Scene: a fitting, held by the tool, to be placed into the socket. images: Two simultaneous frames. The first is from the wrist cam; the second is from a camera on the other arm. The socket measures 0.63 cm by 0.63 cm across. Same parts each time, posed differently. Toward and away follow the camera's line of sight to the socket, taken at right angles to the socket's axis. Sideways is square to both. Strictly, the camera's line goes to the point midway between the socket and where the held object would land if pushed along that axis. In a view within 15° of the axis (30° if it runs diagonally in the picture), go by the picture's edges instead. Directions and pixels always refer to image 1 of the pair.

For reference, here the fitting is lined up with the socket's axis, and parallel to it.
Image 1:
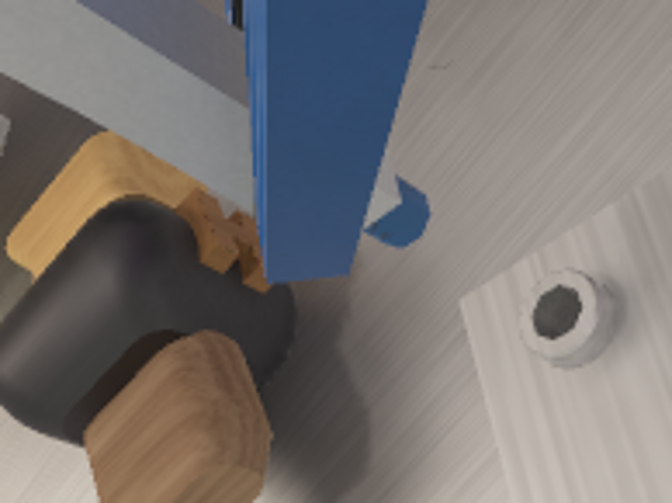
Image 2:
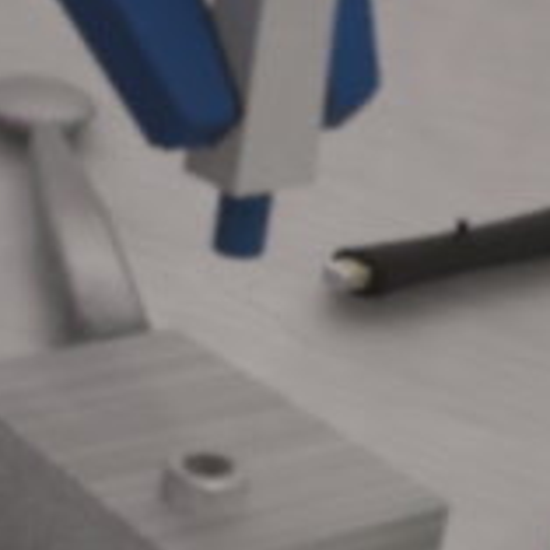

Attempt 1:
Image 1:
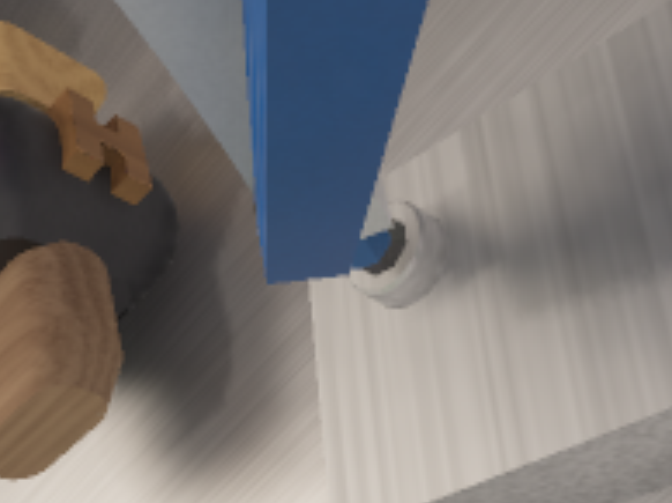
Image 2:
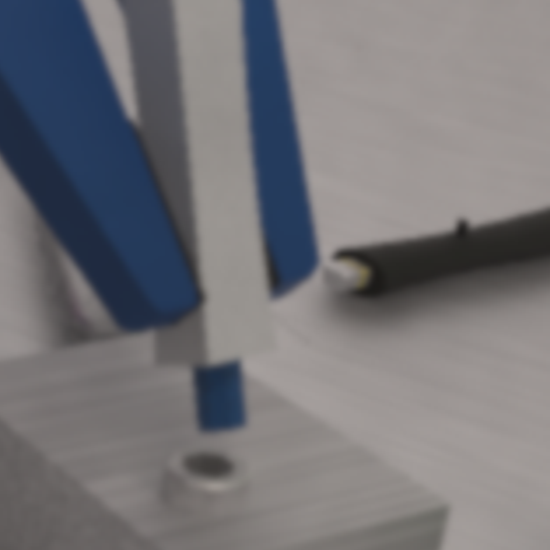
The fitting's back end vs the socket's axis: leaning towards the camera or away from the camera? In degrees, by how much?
15° towards
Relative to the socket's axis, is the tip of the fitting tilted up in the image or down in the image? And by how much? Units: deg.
16° down
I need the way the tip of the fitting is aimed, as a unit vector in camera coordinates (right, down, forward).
[0.38, 0.39, 0.84]

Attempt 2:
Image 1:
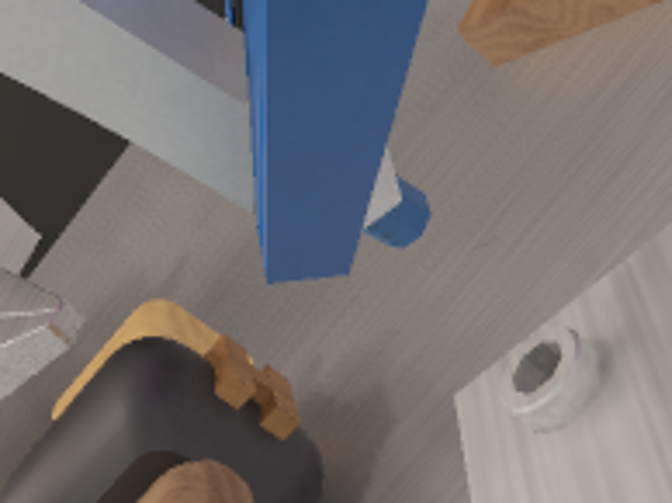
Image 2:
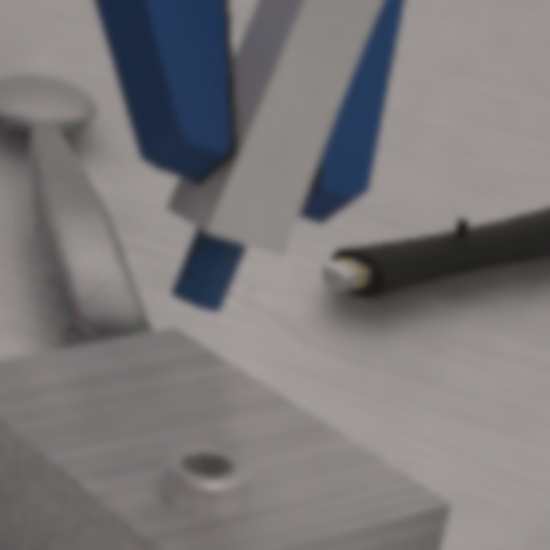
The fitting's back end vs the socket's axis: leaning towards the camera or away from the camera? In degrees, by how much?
19° towards
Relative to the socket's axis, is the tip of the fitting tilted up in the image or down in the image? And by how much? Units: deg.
6° up
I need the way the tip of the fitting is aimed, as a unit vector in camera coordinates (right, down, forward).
[0.69, 0.28, 0.66]

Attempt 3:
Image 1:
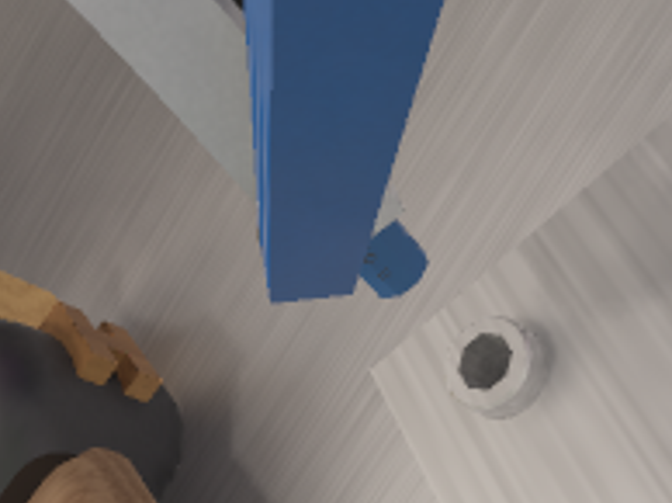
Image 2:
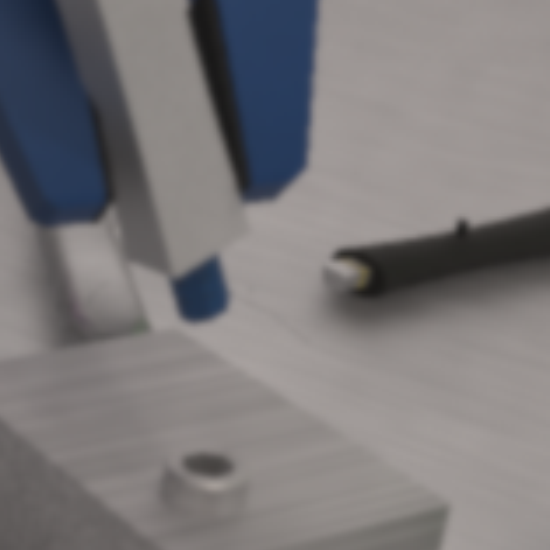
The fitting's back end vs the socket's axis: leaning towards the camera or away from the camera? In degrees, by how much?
17° away
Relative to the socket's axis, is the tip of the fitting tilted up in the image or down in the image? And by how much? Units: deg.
14° down
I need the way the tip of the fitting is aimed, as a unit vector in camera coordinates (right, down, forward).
[0.63, 0.58, 0.52]
